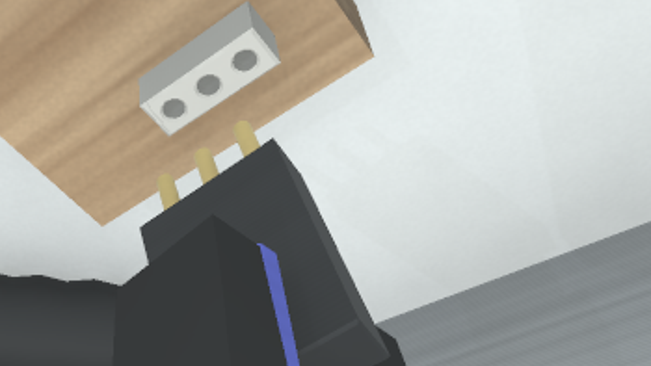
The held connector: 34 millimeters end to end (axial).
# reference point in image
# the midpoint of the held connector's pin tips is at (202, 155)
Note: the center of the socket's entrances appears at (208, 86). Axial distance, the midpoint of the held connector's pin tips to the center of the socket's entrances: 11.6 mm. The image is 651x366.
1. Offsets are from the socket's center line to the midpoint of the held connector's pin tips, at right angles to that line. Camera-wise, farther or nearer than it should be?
Farther
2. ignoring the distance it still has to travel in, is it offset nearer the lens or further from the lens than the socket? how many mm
further from the lens, 1 mm
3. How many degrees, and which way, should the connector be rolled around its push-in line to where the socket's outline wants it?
3° counterclockwise.
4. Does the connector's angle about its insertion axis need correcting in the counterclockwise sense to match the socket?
Yes.
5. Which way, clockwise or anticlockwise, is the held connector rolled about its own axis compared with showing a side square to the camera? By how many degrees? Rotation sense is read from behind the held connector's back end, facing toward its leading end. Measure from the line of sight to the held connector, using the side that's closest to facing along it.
anticlockwise, 16°
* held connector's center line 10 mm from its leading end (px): (222, 210)
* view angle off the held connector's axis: 36°
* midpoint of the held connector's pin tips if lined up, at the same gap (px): (216, 147)
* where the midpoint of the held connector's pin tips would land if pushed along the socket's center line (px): (196, 94)
